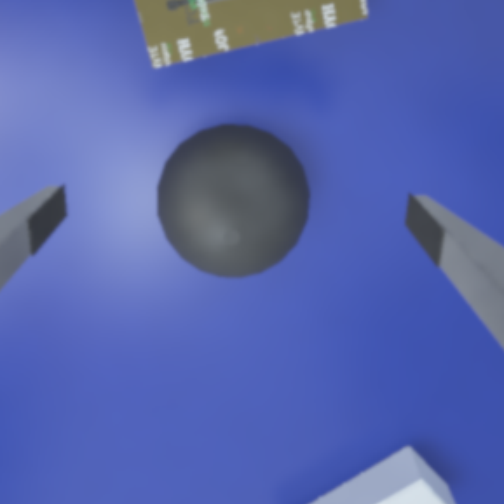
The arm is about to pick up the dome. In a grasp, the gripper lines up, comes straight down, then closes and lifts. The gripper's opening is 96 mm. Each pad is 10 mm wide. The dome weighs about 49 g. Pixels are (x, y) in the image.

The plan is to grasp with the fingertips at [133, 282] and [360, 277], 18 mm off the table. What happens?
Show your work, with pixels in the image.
Way in: clear.
The fingers overlap it by 5 mm from their tips.
They only catch its edge, so the first finger pushes it aside.
Answer: A finger catches its edge, and pushes it aside.
